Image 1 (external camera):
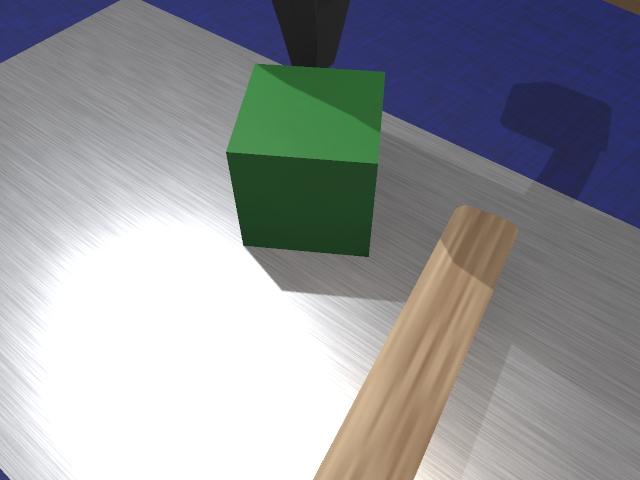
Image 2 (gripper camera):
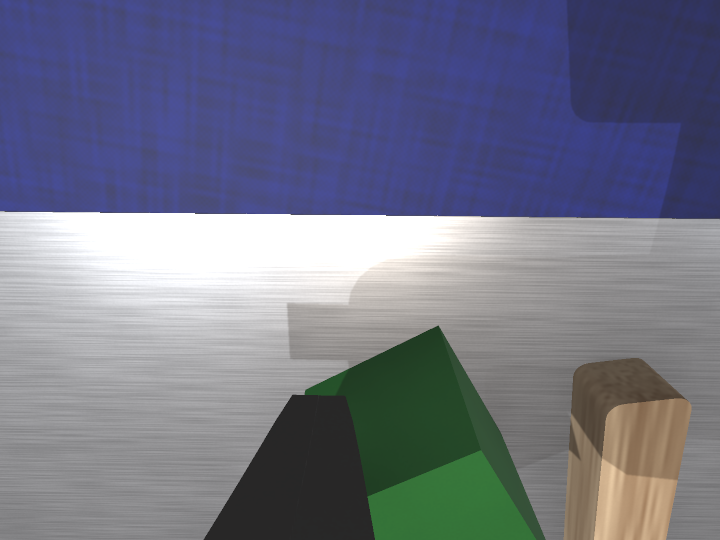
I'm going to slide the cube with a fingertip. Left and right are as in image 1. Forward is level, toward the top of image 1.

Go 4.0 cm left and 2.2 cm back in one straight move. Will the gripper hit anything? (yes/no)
yes
